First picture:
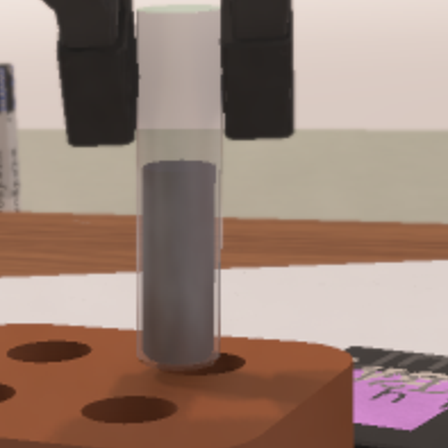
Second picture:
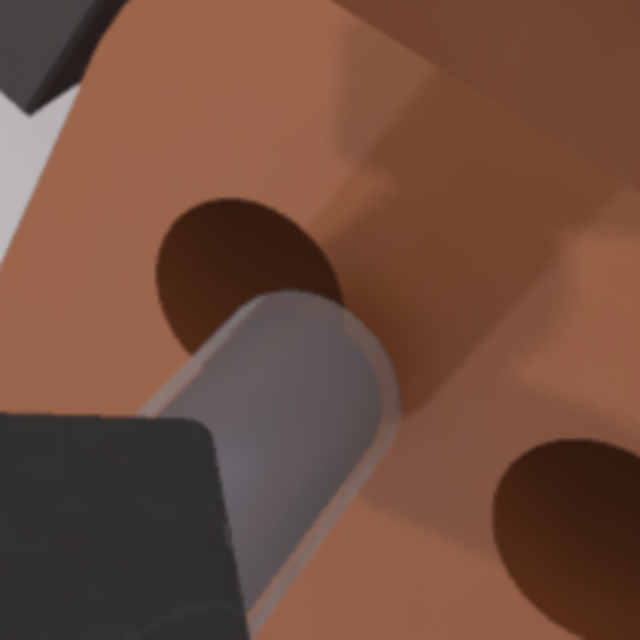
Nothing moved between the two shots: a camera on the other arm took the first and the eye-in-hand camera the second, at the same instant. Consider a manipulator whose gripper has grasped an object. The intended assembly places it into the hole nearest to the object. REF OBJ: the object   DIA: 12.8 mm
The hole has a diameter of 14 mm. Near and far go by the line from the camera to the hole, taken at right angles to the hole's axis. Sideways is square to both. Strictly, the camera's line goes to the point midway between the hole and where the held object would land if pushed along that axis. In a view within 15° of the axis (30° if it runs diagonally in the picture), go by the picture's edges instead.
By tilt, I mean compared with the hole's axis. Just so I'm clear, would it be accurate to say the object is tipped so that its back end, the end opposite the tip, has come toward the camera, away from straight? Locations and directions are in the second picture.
Yes
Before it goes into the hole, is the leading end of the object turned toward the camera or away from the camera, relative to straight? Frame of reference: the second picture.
away
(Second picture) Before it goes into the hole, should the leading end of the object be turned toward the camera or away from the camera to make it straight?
toward
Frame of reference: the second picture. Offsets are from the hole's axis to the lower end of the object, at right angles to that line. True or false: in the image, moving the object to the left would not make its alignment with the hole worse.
True
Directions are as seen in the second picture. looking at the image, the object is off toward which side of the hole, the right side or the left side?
the right side
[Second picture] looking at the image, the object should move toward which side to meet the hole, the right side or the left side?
the left side
